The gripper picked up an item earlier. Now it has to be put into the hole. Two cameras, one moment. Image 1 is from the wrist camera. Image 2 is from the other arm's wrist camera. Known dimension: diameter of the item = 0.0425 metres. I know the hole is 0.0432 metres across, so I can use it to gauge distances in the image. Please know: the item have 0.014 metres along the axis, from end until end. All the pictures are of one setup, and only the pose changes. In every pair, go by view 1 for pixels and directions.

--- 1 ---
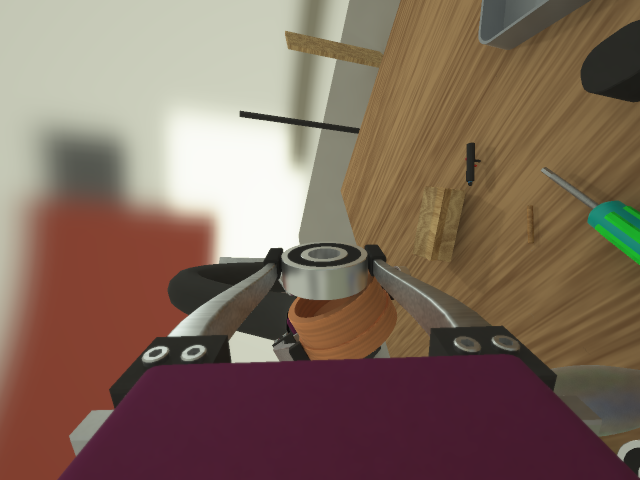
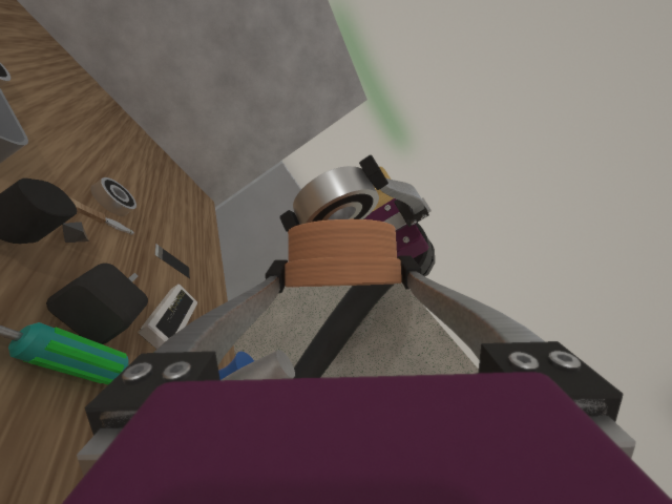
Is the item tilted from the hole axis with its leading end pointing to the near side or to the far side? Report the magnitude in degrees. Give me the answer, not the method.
7° to the far side
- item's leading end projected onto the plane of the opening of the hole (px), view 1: [333, 295]
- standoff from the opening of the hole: 9 mm

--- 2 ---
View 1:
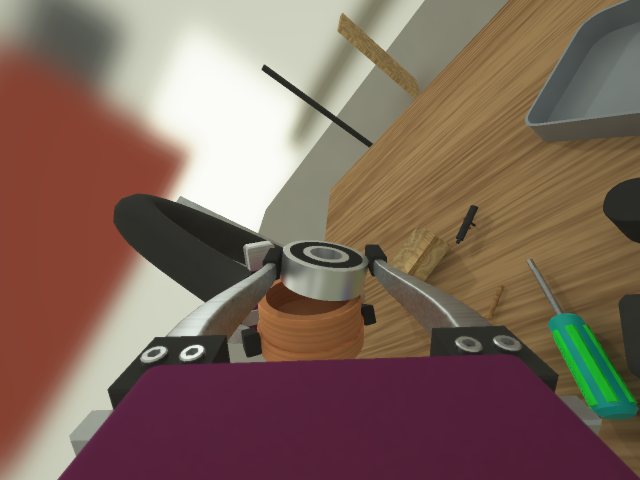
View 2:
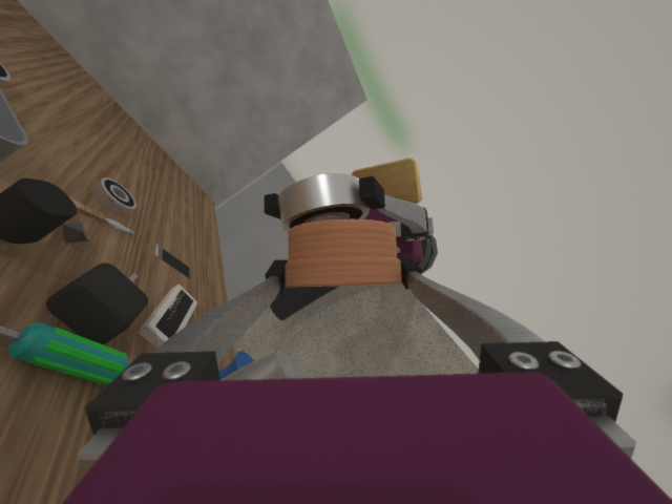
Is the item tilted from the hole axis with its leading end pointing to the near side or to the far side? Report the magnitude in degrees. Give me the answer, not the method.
1° to the far side
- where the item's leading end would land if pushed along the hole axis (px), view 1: [322, 289]
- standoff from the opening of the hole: 5 mm

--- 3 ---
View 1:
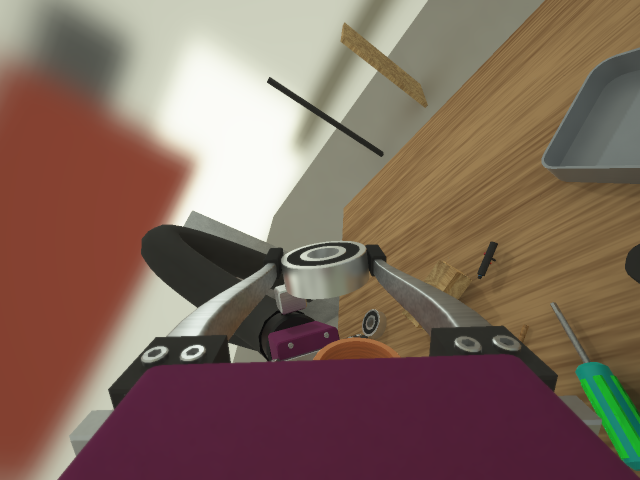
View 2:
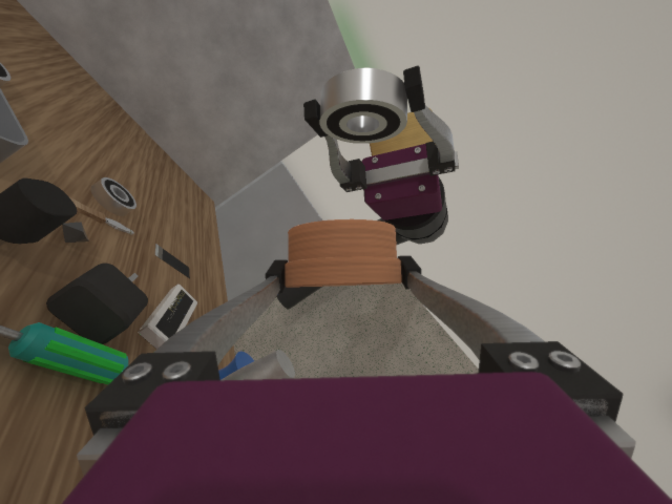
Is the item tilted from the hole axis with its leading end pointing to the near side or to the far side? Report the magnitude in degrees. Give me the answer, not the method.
1° to the near side
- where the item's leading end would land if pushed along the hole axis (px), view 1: [333, 366]
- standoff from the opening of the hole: 52 mm

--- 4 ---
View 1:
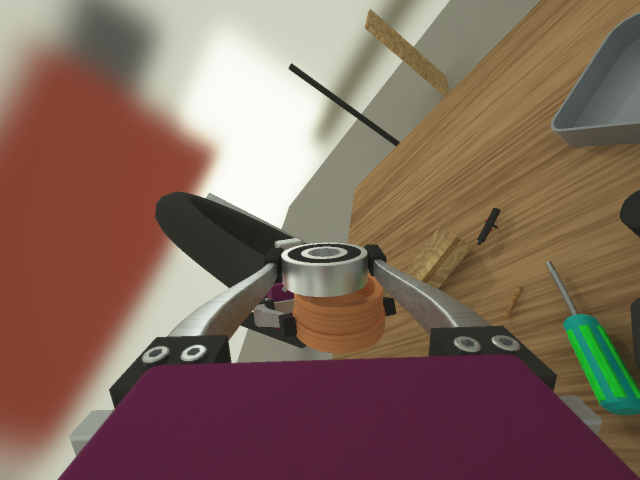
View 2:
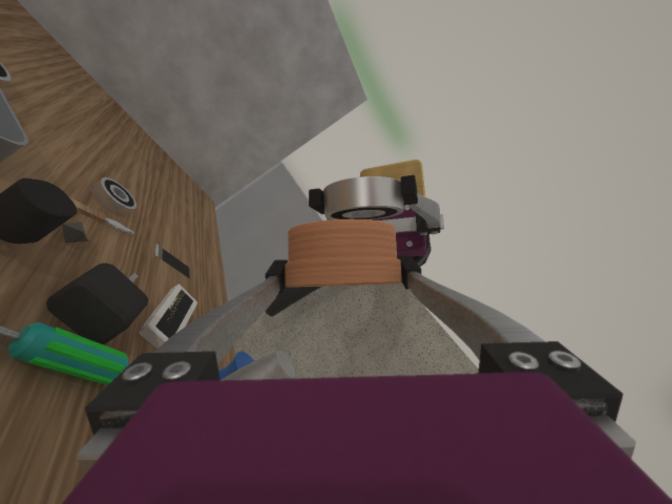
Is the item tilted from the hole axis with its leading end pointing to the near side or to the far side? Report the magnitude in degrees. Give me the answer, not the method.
4° to the near side
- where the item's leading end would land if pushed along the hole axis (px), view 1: [325, 301]
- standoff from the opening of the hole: 12 mm

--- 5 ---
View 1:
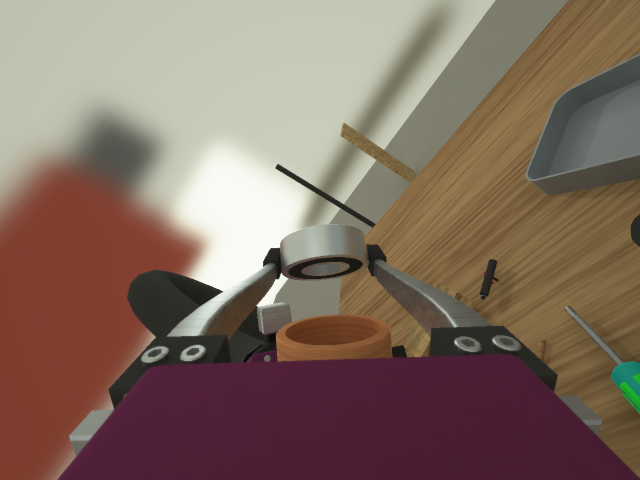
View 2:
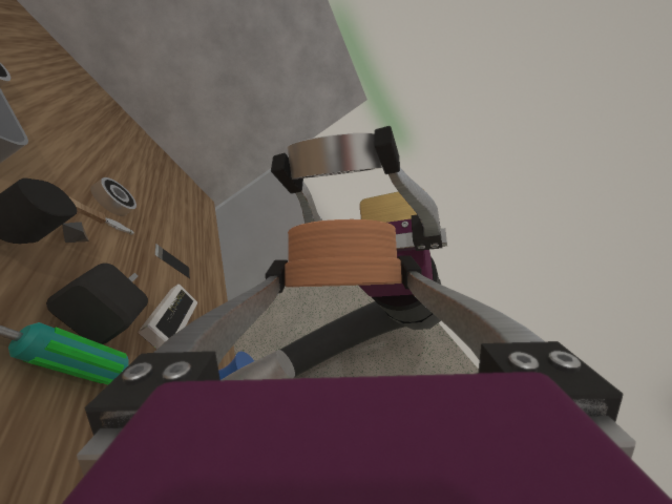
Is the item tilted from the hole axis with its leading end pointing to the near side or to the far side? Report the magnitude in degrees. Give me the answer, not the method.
21° to the near side
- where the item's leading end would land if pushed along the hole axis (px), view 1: [329, 324]
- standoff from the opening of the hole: 26 mm

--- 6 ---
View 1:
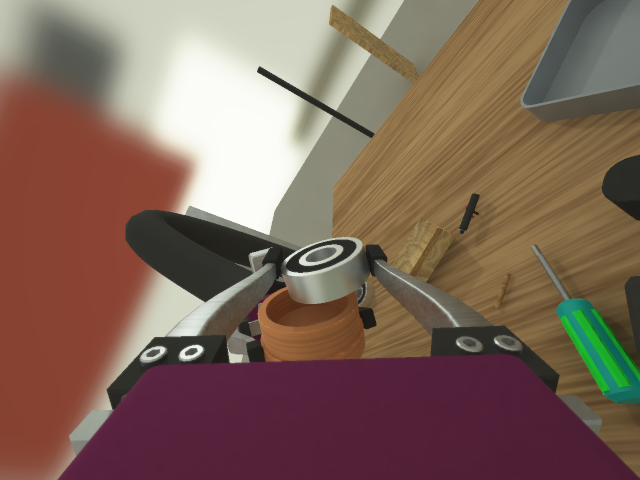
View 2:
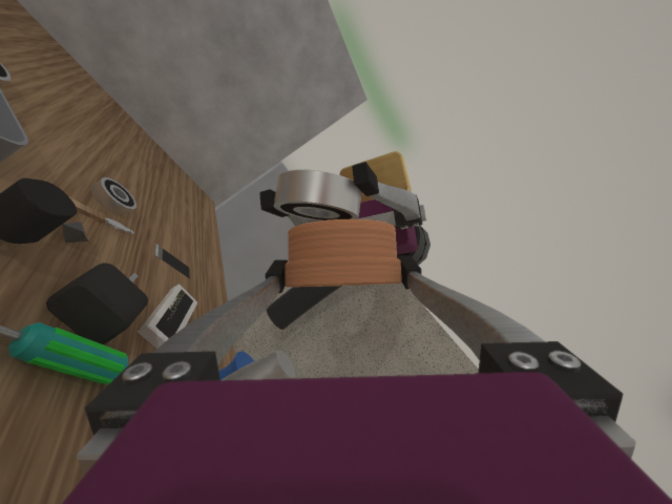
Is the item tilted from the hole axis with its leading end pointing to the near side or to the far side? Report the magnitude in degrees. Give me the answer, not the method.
1° to the far side
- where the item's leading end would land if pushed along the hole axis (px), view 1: [331, 297]
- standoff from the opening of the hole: 10 mm
